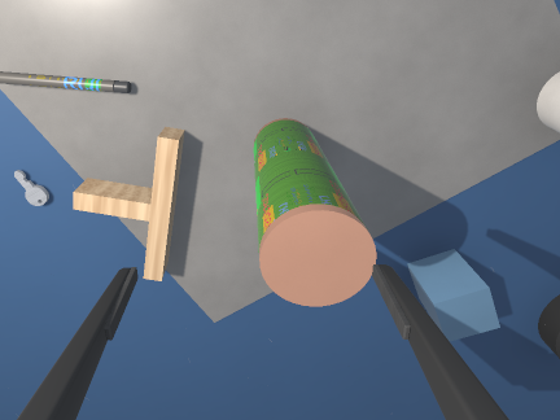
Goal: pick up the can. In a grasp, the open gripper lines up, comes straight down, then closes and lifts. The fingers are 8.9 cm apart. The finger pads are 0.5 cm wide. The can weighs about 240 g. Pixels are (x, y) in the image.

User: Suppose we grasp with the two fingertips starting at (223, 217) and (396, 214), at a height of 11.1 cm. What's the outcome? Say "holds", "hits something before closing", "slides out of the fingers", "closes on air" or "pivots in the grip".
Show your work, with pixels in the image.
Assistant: Way in: clear.
The fingers overlap it by 2.3 cm from their tips.
Width at the pads: 5.1 cm
Once gripped, the pads press on it about 10° from head-on.
Weight: about 240 g
Center of mass: (295, 186), 0.8 cm horizontally from the middle of where it's gripped
The pads can hold that.
Answer: holds
